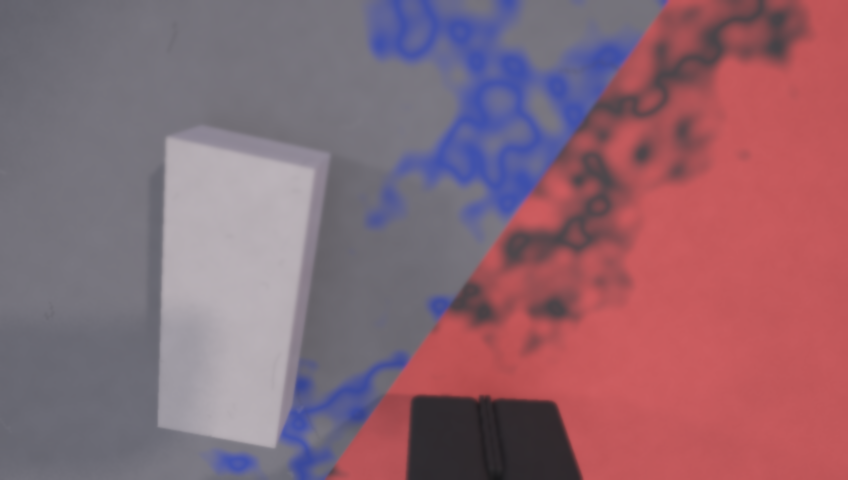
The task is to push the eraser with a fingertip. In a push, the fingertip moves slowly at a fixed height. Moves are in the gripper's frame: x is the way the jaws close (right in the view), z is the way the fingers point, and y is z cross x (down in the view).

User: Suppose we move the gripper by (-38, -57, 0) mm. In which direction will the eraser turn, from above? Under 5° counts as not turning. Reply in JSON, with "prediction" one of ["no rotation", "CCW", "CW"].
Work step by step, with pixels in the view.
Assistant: The push goes from (481, 426) to (286, 149).
In the view, it goes mostly up.
The center of mass is at (240, 295). Projected to the push's height, it's at (237, 299).
The push's line passes right of the center of mass.
Pushing up, right of the center of mass, turns it counterclockwise.
Answer: {"prediction": "CCW"}
